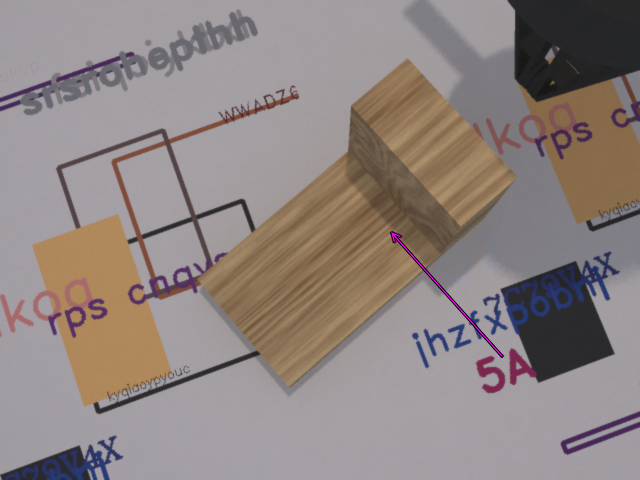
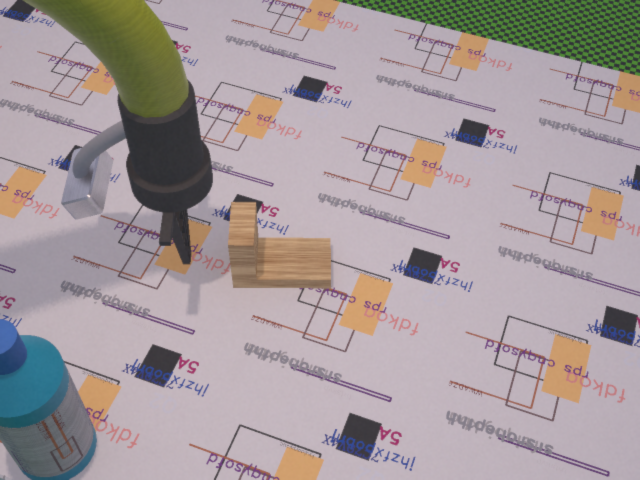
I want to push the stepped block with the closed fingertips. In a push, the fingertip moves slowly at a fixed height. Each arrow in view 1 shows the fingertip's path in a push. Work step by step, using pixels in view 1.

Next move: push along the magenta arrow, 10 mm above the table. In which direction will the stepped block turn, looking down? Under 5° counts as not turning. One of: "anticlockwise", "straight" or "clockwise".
Center of mass: [380, 209]
Path: [502, 356] to [392, 233]
The line of the push goes through the center of mass.
That leaves almost no lever to turn it.
Answer: straight
